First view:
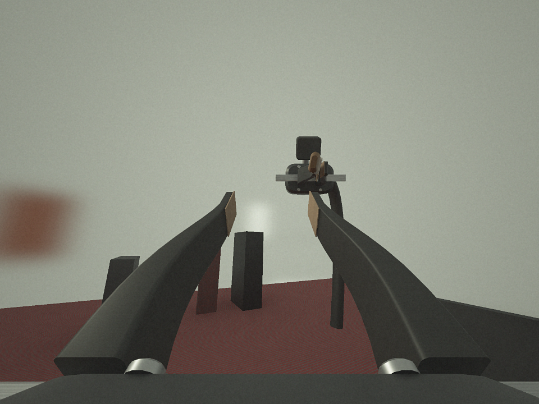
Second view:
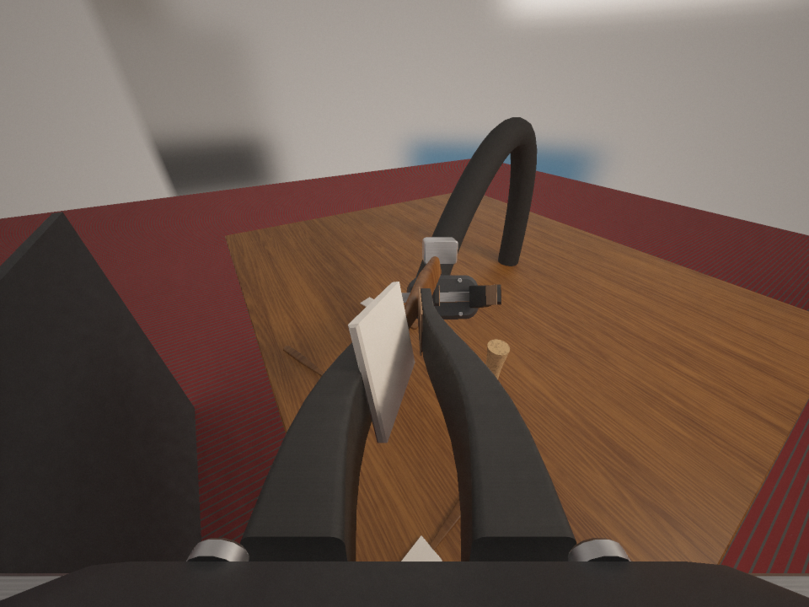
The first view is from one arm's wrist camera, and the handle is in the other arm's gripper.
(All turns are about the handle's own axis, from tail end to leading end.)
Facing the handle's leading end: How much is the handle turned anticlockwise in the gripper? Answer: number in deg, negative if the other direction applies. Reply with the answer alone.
-11

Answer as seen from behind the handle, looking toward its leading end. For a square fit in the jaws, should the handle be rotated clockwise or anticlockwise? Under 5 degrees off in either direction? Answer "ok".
Clockwise

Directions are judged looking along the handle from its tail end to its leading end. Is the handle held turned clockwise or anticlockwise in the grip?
Anticlockwise
